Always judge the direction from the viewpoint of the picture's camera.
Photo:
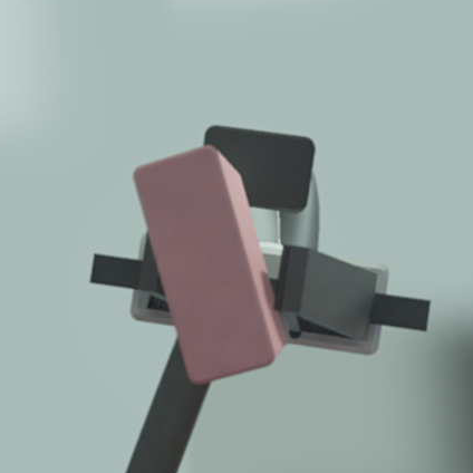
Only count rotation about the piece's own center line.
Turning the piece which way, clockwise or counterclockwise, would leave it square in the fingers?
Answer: clockwise
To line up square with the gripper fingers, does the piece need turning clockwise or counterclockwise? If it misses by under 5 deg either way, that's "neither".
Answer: clockwise
